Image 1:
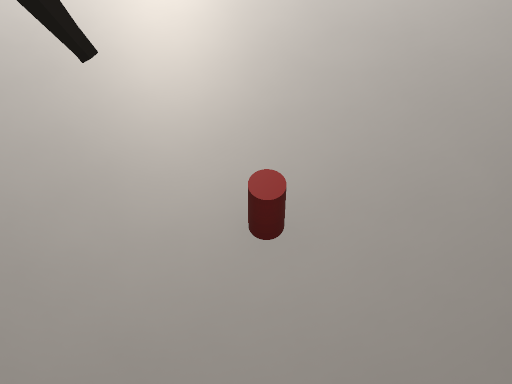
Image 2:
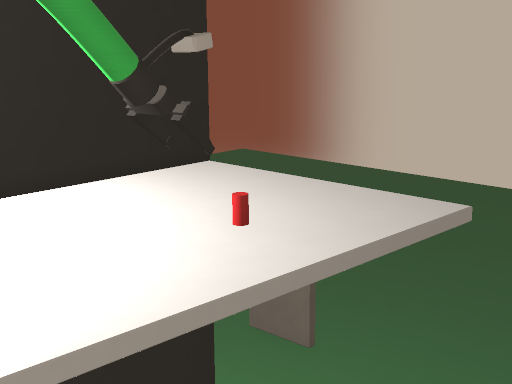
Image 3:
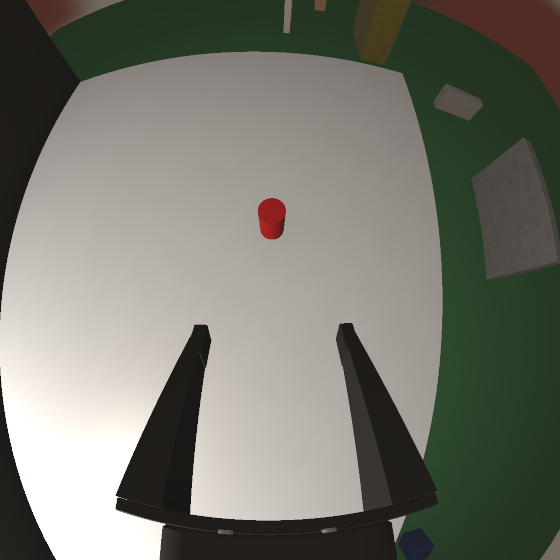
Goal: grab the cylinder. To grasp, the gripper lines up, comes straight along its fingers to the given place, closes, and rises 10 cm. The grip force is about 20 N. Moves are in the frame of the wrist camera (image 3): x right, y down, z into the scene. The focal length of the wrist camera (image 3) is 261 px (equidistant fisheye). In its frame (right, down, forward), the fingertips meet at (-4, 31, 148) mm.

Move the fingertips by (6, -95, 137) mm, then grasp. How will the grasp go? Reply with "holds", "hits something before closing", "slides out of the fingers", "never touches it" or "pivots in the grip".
holds

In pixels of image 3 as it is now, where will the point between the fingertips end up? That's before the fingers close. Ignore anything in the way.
(281, 222)
